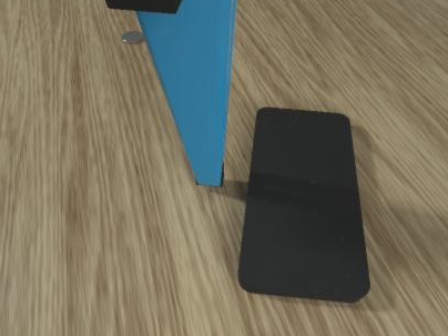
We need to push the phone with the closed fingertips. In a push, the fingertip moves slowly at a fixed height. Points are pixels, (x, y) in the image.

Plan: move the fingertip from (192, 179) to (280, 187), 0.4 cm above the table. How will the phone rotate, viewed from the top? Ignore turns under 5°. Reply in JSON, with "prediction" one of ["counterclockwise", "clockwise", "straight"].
{"prediction": "straight"}
